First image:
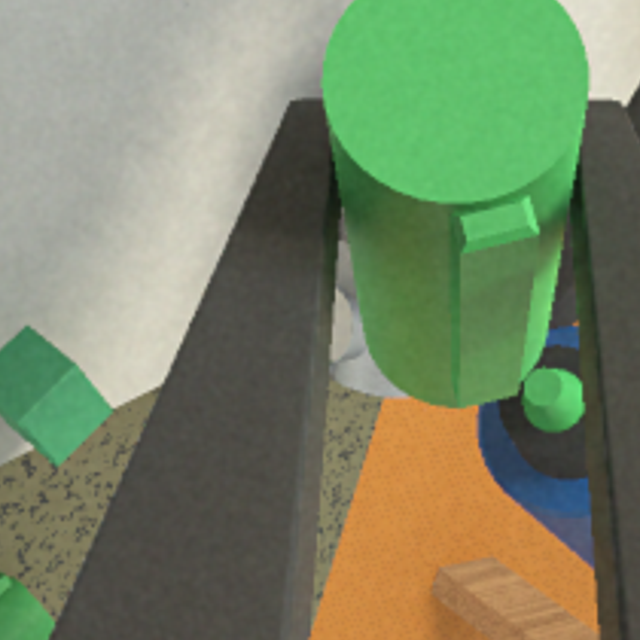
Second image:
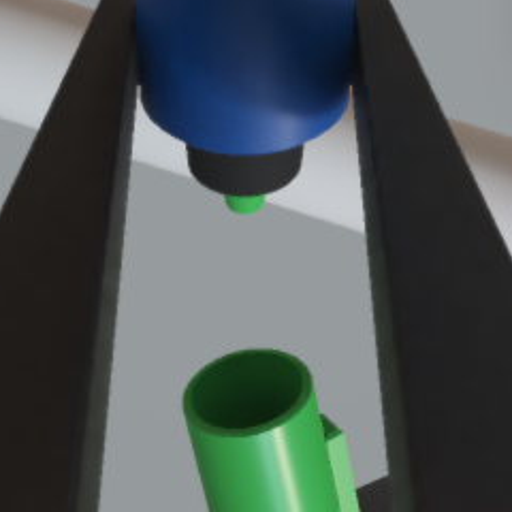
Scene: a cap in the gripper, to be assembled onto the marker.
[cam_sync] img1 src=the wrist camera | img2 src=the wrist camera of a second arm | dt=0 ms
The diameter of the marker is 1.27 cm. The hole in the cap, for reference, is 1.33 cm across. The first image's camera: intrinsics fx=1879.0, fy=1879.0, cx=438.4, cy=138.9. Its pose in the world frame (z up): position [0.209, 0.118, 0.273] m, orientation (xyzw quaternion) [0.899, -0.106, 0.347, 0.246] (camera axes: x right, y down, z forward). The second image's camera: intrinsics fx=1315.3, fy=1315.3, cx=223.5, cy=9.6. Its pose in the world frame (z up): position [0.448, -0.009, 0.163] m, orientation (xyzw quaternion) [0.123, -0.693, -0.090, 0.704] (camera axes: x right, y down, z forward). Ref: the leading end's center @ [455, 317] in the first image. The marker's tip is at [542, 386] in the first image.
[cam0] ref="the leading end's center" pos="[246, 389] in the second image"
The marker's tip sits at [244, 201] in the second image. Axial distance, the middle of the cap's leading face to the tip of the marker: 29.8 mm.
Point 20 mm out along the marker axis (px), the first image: [495, 331]
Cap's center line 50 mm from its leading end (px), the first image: [455, 82]
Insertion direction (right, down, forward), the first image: [0.26, 0.36, 0.90]
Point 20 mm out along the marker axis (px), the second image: [244, 341]
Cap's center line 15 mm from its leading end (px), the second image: [269, 489]
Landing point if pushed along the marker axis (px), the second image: [246, 190]
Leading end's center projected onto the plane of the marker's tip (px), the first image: [531, 402]
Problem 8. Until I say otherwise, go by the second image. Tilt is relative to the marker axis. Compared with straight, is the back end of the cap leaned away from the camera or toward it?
Toward the camera
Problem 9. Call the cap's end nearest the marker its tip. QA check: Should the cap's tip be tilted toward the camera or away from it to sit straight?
The tip should be tilted 10° toward the camera.
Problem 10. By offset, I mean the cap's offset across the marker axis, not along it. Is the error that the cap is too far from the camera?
Yes
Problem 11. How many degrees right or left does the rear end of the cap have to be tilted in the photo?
11° left.
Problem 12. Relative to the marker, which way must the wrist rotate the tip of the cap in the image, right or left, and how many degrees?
Right, 11 degrees
